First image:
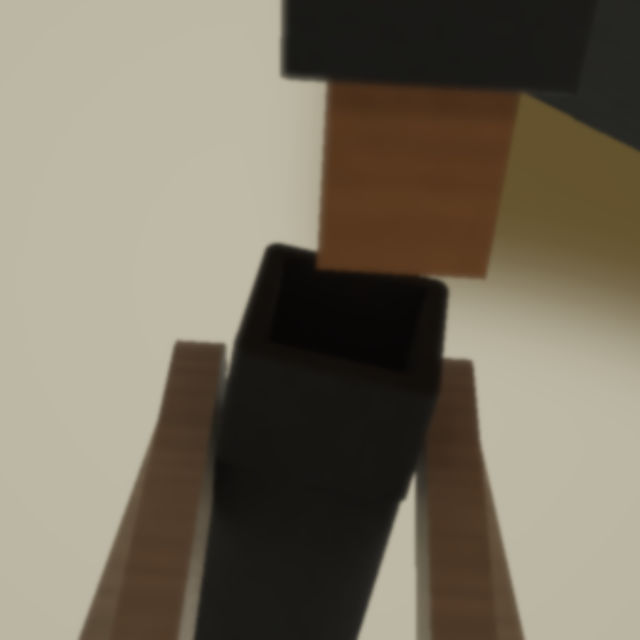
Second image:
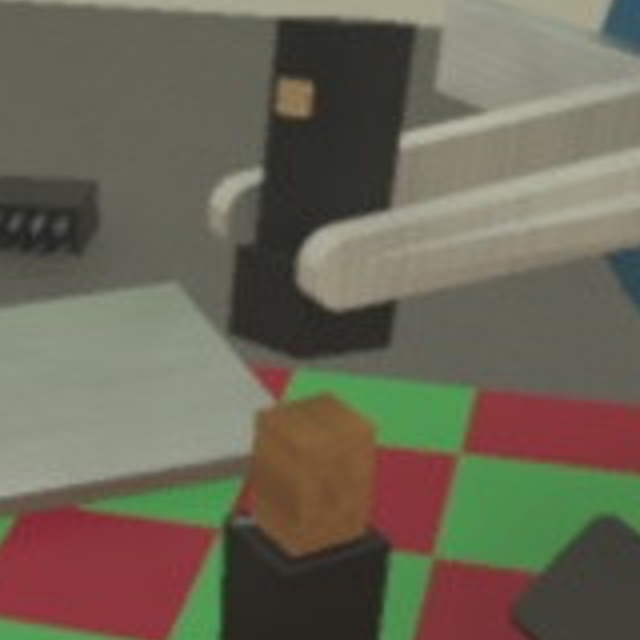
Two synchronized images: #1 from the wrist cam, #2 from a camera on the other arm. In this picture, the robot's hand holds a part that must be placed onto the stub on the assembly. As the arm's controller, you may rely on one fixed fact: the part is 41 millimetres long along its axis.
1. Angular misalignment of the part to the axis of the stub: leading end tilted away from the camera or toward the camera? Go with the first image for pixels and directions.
Away
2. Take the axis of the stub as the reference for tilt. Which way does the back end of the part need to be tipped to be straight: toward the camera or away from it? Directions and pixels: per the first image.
The back end needs to be tipped away from the camera.
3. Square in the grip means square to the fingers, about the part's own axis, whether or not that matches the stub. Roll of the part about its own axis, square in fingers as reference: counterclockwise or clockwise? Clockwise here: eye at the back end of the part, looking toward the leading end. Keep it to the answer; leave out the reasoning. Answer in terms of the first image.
Counterclockwise
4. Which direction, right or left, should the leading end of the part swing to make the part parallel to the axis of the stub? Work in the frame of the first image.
Left
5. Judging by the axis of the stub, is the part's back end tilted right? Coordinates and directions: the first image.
No
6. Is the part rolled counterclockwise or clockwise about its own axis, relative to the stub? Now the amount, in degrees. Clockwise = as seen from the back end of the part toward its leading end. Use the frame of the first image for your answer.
Counterclockwise, 6°
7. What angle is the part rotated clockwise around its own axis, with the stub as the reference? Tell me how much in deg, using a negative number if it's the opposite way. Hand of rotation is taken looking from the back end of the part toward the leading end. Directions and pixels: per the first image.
-6
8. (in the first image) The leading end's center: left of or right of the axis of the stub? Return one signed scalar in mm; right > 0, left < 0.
-3.6
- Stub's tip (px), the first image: x=400, y=219
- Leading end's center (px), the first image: x=348, y=312
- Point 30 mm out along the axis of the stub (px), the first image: x=373, y=455
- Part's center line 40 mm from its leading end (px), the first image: x=274, y=612
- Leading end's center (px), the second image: x=307, y=340
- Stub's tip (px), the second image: x=315, y=418
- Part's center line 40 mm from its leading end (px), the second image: x=345, y=31
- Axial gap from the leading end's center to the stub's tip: 10.6 mm
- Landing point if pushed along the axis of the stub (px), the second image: x=302, y=408
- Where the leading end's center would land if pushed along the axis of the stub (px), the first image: x=355, y=217
